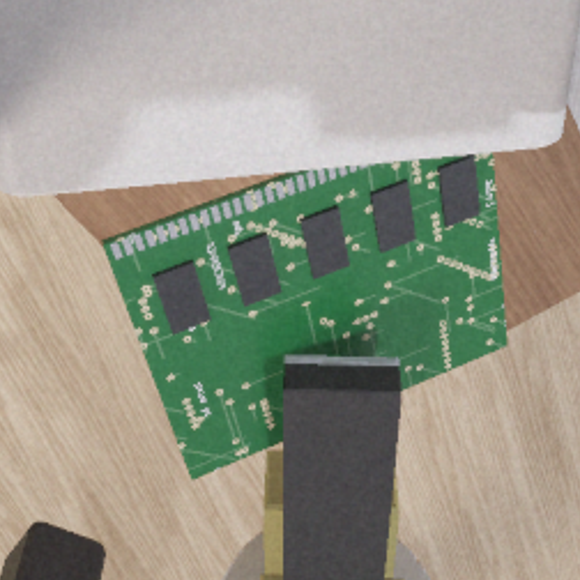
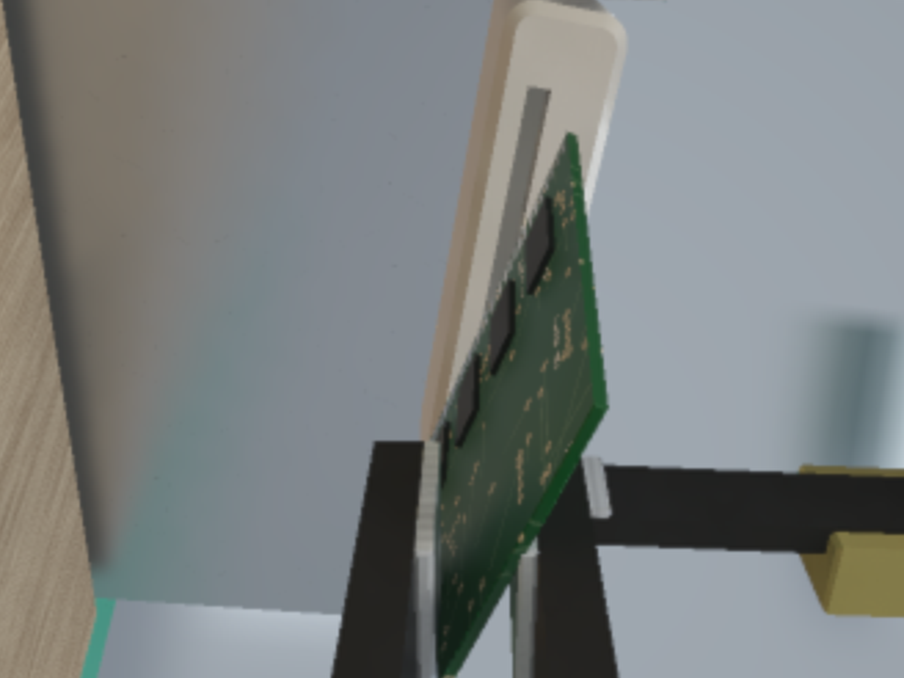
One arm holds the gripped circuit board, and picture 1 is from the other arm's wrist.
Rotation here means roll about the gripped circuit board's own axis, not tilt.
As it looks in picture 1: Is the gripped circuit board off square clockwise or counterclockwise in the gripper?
counterclockwise

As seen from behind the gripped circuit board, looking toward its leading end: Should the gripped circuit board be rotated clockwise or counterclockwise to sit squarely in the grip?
counterclockwise

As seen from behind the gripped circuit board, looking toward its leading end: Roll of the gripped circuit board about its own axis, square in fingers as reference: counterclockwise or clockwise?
clockwise

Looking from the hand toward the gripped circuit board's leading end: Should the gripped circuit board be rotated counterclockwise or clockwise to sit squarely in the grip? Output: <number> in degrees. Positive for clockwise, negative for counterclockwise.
-20
